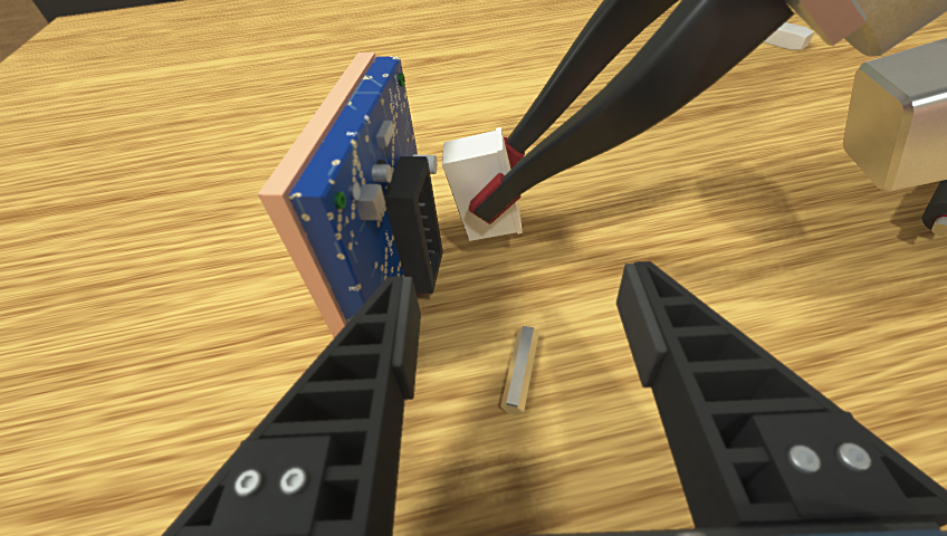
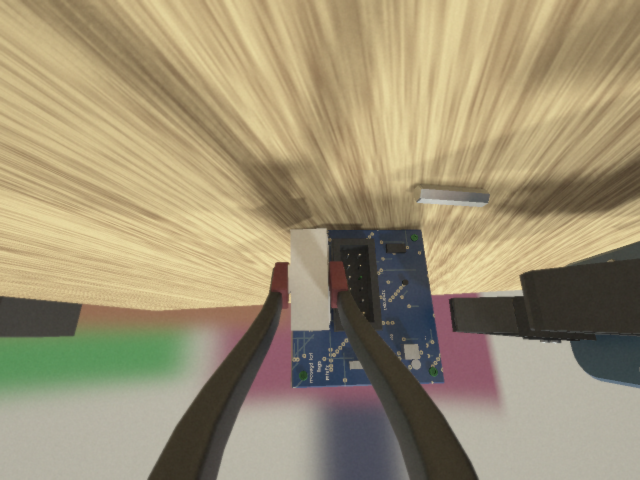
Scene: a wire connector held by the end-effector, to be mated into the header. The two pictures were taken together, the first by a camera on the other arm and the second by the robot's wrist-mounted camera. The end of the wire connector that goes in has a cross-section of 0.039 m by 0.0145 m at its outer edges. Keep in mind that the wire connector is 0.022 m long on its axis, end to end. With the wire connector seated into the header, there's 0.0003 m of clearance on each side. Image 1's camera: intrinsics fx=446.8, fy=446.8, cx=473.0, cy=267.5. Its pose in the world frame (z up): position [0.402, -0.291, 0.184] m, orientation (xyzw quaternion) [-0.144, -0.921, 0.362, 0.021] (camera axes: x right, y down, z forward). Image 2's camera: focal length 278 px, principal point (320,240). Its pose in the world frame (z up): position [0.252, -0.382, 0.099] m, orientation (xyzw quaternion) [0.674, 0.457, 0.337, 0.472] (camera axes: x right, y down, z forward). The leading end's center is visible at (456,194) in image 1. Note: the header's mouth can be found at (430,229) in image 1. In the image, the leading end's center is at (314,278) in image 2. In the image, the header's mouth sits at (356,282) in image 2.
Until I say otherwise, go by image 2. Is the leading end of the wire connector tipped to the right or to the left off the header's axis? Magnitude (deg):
7 deg right

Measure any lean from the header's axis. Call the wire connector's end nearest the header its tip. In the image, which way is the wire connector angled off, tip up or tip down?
Tip up

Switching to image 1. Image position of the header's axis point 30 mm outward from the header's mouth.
(512,232)

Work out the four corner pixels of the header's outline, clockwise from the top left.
(427,172), (440,252), (434,279), (418,200)

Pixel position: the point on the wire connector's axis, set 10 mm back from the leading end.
(481,189)

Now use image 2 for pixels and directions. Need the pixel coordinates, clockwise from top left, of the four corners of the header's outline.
(339,245), (368,244), (374,322), (343,322)

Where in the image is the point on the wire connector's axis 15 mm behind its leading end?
(310,278)

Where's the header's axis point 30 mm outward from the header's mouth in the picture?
(369,268)

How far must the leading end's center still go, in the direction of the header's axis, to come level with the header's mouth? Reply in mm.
6.4 mm

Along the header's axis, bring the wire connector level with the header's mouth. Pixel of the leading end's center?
(313,281)

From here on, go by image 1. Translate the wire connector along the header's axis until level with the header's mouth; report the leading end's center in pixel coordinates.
(441,193)

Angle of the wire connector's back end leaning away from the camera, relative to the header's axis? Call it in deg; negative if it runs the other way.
-1

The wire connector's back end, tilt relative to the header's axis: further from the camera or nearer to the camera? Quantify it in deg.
1 deg nearer
